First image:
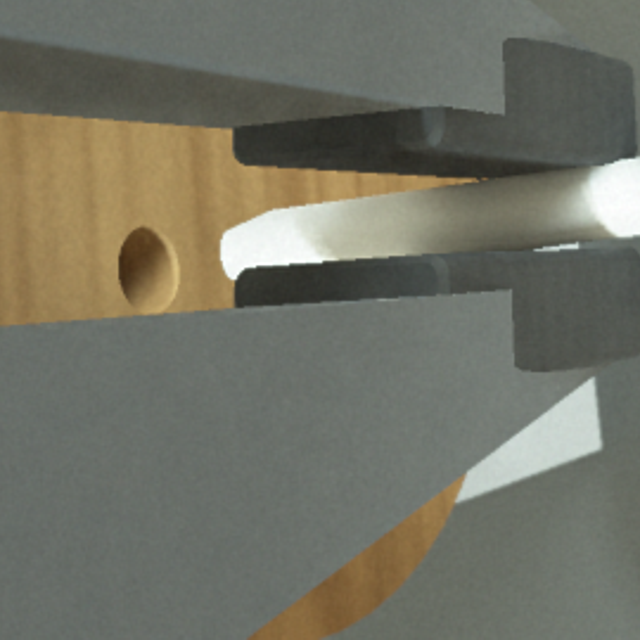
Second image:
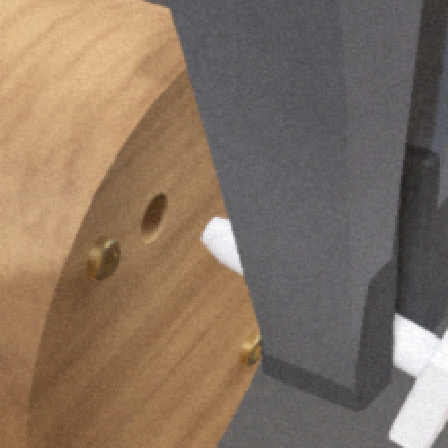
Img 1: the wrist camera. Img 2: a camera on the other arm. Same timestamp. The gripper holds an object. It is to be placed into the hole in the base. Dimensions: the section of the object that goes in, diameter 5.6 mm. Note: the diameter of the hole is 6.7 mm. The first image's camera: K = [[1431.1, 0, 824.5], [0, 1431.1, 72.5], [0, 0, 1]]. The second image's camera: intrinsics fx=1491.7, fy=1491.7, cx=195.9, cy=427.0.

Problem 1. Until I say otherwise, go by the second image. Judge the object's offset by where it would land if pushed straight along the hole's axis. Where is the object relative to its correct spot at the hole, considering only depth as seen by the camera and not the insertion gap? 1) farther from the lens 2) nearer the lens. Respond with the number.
2
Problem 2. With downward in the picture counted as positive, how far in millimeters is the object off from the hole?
-1.0 mm
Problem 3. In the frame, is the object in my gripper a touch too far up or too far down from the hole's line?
up
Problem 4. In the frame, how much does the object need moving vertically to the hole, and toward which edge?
1.0 mm, toward the bottom edge
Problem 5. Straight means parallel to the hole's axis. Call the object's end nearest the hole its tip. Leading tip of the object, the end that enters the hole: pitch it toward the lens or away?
Away
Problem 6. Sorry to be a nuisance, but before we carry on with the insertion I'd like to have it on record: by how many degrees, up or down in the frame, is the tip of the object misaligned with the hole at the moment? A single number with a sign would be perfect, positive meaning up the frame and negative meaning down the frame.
+10°
